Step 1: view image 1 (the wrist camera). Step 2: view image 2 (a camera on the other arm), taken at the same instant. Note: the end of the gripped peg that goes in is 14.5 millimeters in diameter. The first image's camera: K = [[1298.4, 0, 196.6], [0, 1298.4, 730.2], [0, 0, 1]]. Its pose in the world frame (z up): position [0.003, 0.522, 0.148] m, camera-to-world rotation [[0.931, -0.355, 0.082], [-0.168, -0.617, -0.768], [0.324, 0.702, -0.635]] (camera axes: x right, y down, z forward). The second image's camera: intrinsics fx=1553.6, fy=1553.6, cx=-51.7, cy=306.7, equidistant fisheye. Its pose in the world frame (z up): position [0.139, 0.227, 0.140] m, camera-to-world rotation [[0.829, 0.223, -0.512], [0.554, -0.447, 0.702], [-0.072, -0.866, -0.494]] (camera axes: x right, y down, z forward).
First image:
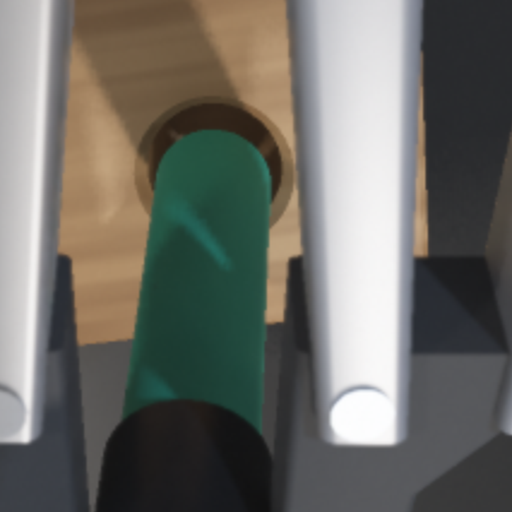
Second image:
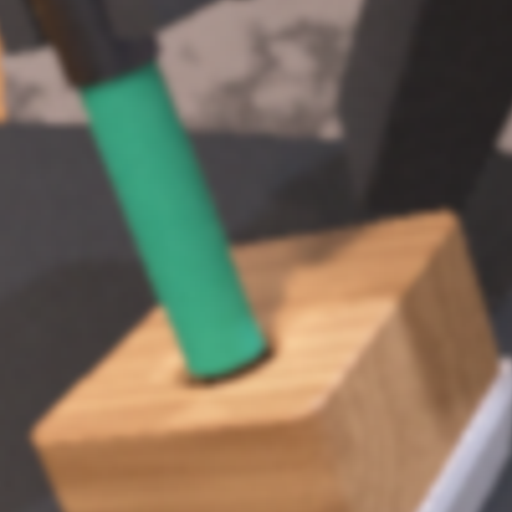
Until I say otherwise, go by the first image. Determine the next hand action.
It's lined up and straight, so slide it straight in.
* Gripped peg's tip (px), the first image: (213, 186)
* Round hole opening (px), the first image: (214, 176)
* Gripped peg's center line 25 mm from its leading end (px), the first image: (202, 301)
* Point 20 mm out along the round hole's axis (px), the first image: (206, 265)
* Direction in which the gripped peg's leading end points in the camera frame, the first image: [0.06, -0.78, 0.62]
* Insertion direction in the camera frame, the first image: [0.06, -0.78, 0.62]
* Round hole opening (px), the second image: (228, 361)
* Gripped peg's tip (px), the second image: (224, 354)
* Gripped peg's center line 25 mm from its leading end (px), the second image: (175, 225)
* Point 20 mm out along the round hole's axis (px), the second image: (190, 259)
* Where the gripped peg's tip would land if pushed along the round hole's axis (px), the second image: (227, 362)
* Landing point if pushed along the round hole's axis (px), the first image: (213, 179)
